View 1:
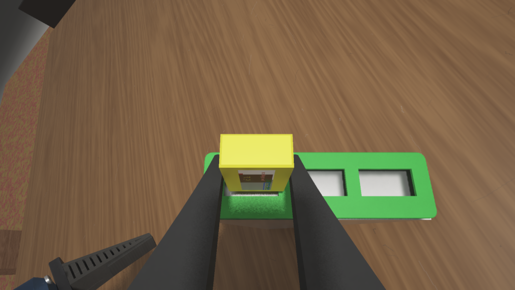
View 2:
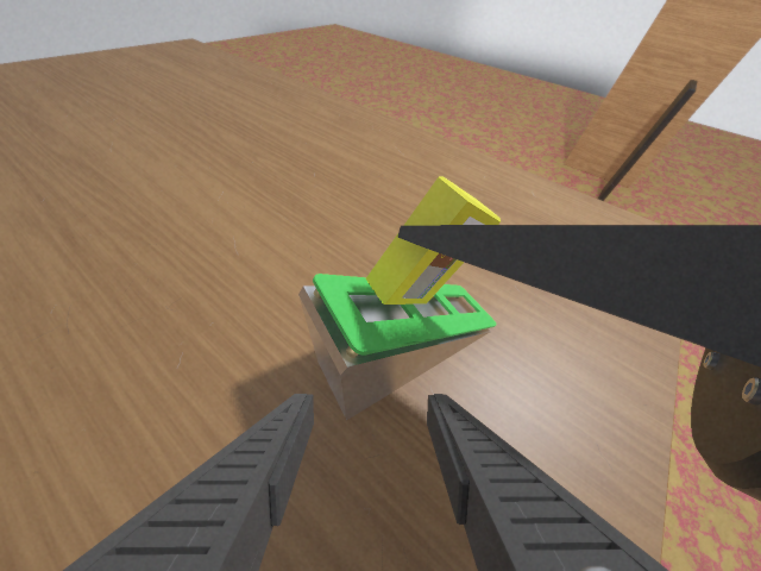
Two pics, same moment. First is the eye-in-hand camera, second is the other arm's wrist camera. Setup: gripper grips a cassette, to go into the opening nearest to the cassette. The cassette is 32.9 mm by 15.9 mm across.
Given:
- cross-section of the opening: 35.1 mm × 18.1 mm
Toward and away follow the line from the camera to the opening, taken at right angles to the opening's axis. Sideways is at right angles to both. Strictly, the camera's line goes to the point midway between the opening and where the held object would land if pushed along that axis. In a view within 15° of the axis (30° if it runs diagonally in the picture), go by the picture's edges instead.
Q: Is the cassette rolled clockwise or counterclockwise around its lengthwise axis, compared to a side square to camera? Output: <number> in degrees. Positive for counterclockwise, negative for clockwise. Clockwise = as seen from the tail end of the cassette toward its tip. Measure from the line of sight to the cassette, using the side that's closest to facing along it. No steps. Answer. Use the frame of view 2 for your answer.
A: -29.3

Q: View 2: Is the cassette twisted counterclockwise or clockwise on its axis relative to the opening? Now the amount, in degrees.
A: 0.0°

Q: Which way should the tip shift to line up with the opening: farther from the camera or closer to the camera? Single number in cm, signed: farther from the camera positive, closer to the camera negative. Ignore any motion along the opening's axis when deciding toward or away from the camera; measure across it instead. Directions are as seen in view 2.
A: -0.3

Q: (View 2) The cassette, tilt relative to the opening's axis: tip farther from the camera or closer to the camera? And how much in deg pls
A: Farther, 0.1°

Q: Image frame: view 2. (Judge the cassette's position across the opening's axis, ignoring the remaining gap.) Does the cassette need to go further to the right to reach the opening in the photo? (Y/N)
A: N

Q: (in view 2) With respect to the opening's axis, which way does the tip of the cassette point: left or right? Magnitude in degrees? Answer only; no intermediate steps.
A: Left, 0.4°

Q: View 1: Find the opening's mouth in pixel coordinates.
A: (251,182)

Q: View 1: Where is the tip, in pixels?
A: (256,178)

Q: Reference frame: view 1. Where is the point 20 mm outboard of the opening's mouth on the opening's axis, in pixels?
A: (250,173)

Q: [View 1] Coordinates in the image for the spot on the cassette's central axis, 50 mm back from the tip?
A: (256,151)

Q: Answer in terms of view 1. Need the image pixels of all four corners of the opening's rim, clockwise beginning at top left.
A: (224,168), (277,168), (278,196), (223,196)

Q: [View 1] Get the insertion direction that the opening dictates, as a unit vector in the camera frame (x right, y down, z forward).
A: [0.00, 0.35, 0.94]

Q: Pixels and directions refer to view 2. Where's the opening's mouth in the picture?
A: (382,305)

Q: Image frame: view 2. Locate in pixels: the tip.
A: (396,293)

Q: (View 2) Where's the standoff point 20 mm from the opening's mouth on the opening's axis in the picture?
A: (406,275)

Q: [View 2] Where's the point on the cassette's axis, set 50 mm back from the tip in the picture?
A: (468,204)

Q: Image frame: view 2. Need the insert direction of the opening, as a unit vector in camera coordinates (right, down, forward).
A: [-0.53, 0.71, 0.46]

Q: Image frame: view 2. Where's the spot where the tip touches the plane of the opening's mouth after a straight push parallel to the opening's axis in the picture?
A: (387,305)

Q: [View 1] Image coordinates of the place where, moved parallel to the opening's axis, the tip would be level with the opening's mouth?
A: (256,182)
